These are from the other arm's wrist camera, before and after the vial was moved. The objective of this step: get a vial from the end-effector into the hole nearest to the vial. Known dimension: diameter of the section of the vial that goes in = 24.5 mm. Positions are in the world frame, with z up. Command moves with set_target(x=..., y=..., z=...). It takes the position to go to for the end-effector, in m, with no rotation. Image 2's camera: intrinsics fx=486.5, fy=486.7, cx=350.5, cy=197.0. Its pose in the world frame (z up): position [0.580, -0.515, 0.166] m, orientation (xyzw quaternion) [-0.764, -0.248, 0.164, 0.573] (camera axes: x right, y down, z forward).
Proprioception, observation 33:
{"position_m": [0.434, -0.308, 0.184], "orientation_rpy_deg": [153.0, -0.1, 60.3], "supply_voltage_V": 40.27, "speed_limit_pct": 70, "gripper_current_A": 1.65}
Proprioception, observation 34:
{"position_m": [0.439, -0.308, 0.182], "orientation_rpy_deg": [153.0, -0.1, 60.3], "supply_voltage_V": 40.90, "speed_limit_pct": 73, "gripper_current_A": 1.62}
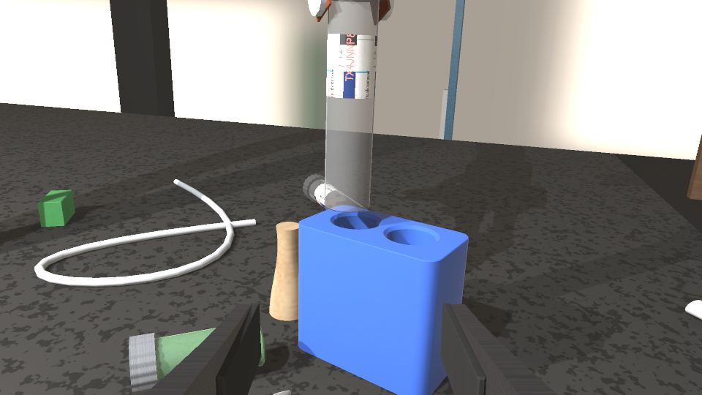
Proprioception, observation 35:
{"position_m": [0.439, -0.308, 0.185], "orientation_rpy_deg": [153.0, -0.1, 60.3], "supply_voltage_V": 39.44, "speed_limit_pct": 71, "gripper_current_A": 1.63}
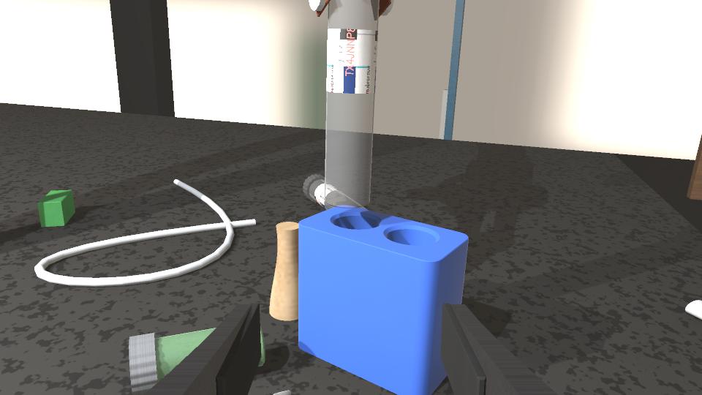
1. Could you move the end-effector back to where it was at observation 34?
set_target(x=0.439, y=-0.308, z=0.182)
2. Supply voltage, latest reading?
39.44 V
